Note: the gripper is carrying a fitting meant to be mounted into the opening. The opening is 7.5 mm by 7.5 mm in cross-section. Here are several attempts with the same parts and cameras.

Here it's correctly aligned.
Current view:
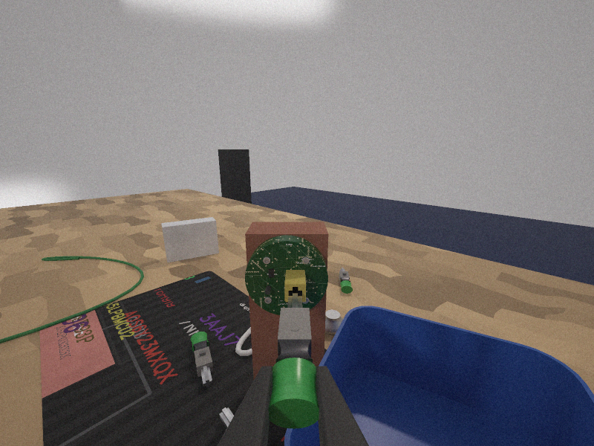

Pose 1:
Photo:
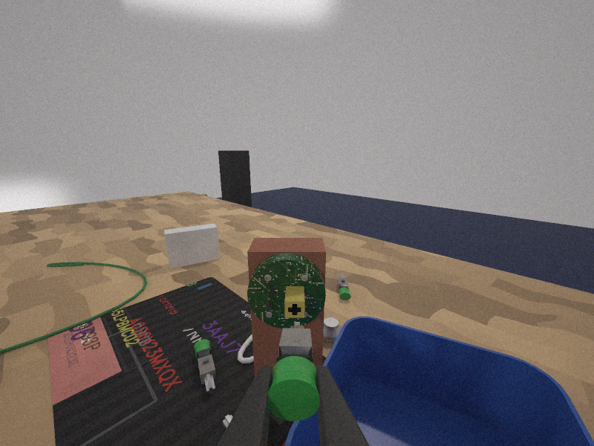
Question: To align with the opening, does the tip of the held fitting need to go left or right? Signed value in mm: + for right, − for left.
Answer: -1.4

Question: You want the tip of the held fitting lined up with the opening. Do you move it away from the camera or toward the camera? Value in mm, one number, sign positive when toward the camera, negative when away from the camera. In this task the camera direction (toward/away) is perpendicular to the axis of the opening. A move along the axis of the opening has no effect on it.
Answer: 1.7
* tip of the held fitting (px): (297, 328)
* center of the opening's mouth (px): (294, 309)
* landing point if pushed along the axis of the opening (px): (297, 312)

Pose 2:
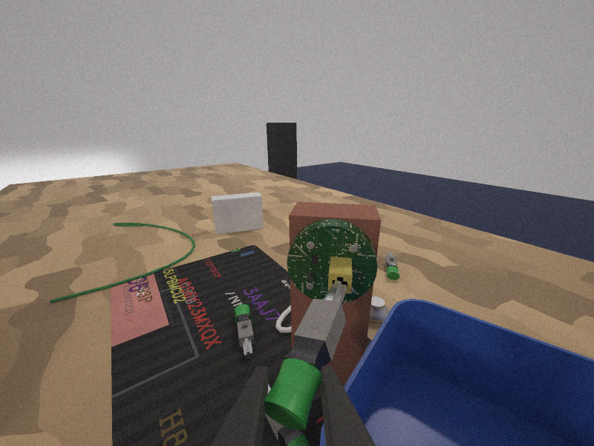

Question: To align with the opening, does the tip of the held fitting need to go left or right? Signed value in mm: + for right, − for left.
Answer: 0.0

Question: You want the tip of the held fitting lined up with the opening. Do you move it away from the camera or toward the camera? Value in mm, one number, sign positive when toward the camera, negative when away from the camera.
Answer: -0.1
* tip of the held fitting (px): (339, 286)
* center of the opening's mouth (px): (339, 283)
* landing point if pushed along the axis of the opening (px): (339, 283)

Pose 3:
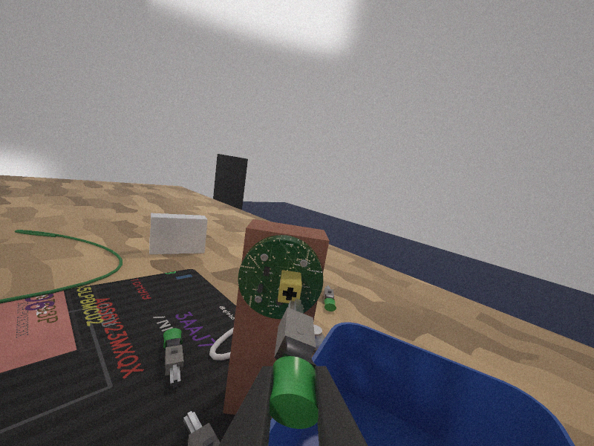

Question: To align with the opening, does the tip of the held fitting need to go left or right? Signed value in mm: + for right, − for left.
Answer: -3.4

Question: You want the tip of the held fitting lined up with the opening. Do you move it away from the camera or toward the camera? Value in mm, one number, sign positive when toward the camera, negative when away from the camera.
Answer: 5.1
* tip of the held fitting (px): (295, 304)
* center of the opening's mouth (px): (289, 293)
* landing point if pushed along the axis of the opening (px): (295, 302)

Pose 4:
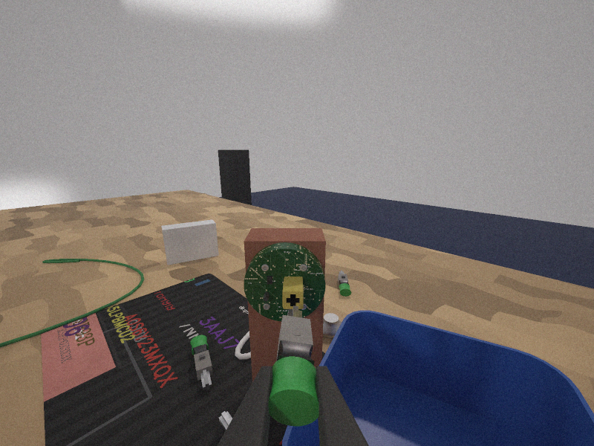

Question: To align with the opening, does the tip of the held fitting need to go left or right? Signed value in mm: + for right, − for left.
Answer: -1.1

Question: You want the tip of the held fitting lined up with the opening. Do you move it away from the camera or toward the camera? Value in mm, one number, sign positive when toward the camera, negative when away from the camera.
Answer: 2.3
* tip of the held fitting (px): (294, 312)
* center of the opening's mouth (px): (292, 300)
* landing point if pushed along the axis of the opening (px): (294, 303)

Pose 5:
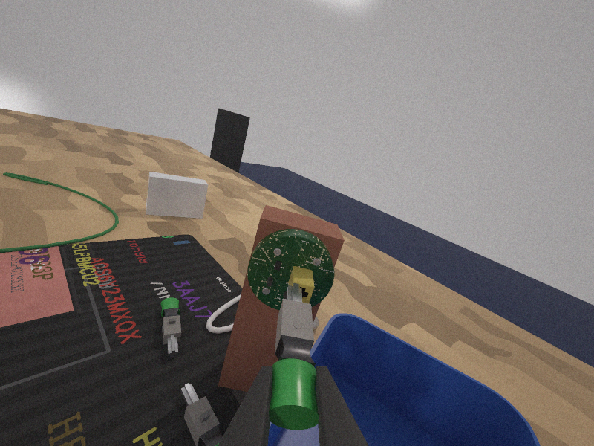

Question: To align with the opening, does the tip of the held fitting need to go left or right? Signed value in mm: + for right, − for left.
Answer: 3.4

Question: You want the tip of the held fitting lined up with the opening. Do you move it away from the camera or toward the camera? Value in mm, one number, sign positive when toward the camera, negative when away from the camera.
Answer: -3.3
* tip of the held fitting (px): (294, 288)
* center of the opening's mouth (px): (301, 293)
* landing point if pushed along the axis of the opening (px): (294, 288)

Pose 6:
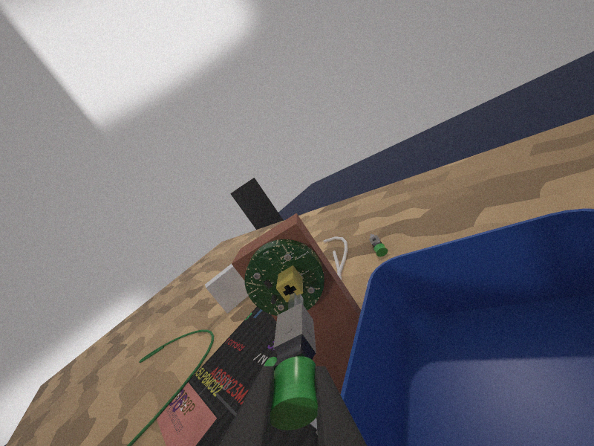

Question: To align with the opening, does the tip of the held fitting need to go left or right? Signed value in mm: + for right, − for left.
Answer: -3.5

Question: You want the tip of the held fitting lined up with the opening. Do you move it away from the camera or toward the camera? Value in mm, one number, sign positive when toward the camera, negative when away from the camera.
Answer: -2.2
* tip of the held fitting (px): (295, 298)
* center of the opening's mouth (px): (289, 290)
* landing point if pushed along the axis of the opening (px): (295, 287)
